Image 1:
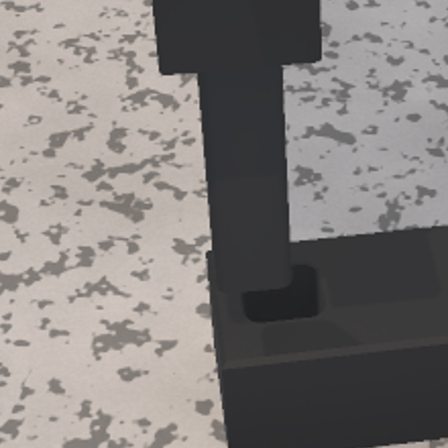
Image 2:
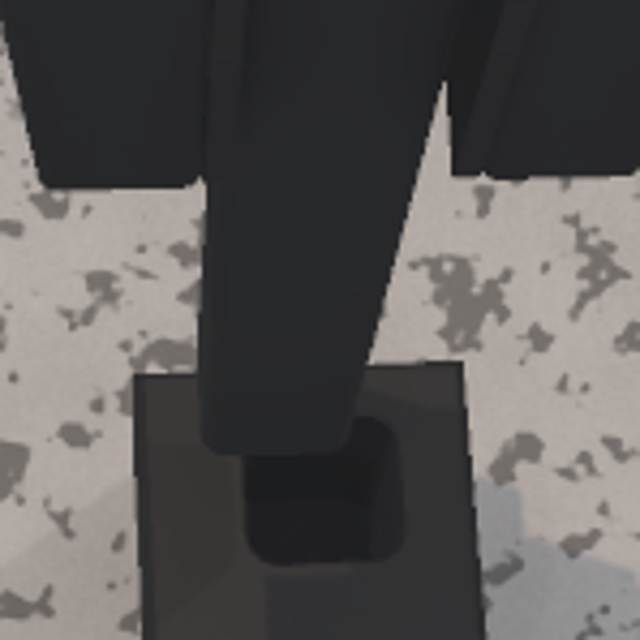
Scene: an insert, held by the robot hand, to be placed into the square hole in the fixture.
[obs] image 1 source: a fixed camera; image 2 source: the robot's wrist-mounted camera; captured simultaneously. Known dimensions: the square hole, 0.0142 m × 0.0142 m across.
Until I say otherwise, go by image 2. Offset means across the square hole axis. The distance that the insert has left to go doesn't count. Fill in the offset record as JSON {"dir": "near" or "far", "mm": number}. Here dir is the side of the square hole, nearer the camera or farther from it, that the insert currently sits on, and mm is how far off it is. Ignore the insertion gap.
{"dir": "far", "mm": 4.0}
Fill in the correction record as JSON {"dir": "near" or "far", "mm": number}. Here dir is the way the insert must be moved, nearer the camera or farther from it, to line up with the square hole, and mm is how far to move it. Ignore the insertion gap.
{"dir": "near", "mm": 4.0}
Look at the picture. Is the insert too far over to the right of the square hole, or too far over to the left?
left
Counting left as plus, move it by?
-6.2 mm
